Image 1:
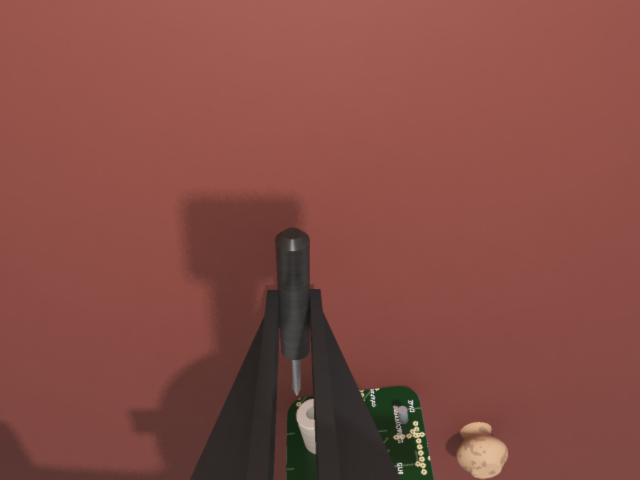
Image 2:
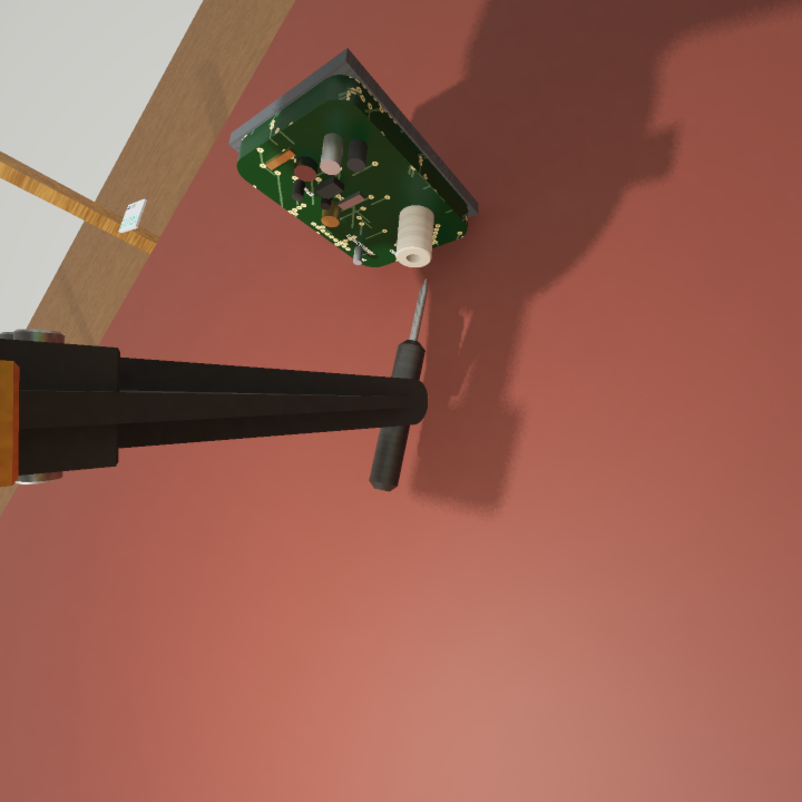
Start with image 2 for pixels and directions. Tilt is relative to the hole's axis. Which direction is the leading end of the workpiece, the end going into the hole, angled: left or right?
right

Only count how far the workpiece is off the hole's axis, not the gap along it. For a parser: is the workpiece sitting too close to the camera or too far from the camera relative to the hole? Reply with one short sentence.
It is too close to the camera.

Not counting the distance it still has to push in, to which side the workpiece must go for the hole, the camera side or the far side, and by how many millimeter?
To the far side, 1 mm.

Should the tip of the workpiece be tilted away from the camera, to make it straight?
Yes

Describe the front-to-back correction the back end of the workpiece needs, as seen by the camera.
Leaning toward the camera

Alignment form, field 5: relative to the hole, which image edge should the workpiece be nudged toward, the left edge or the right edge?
Left edge
